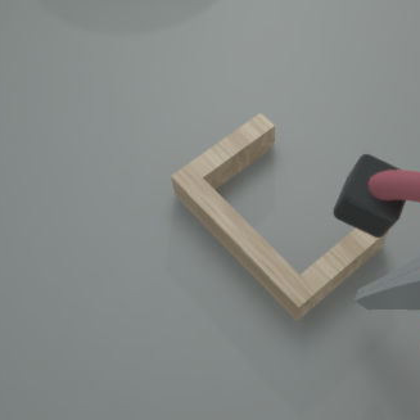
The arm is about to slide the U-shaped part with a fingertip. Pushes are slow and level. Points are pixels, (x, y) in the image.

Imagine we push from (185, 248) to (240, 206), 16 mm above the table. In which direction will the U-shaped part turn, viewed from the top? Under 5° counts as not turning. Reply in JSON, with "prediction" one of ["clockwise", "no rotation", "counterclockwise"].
{"prediction": "clockwise"}
